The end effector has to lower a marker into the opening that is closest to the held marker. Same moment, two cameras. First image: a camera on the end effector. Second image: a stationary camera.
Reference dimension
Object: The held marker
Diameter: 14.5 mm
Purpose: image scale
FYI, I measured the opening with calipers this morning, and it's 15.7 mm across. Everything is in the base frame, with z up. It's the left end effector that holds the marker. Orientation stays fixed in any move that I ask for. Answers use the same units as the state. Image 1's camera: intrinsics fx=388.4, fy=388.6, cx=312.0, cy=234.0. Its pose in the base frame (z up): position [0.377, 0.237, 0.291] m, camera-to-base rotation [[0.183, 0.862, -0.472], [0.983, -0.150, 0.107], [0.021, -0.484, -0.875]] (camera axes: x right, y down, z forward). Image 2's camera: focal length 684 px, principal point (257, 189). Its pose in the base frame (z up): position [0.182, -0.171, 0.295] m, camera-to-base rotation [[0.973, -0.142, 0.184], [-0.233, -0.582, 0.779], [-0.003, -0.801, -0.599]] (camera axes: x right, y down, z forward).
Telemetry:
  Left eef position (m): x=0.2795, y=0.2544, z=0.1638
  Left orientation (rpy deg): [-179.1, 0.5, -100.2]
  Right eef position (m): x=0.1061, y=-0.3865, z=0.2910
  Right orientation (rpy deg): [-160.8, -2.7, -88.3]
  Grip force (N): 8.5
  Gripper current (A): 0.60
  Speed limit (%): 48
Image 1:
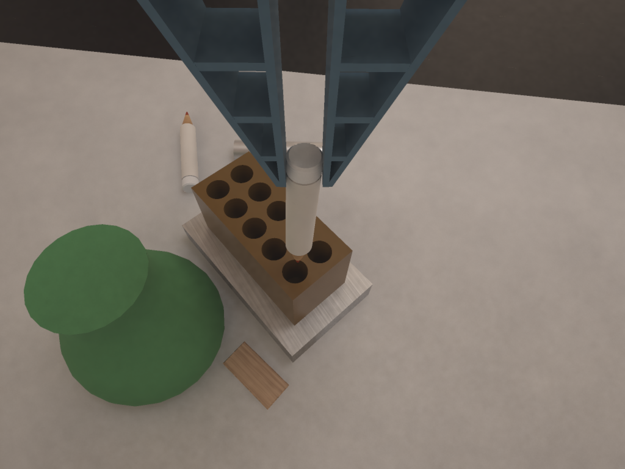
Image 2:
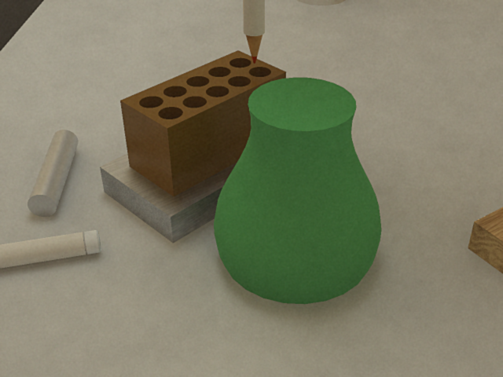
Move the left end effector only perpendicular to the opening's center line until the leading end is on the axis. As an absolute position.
x=0.2829, y=0.2522, z=0.1638

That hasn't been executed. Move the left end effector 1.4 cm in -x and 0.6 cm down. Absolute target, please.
x=0.2655, y=0.2544, z=0.1578

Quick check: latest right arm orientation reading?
[-160.8, -2.7, -88.3]
